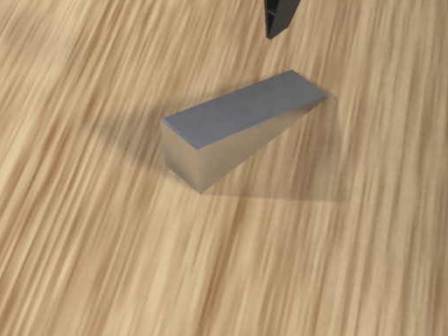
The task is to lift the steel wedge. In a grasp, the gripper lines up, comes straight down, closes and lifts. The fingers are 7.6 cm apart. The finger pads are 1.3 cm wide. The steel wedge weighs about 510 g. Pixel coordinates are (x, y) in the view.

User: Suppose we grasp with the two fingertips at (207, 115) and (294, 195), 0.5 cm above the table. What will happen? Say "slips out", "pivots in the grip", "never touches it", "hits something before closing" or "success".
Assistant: success
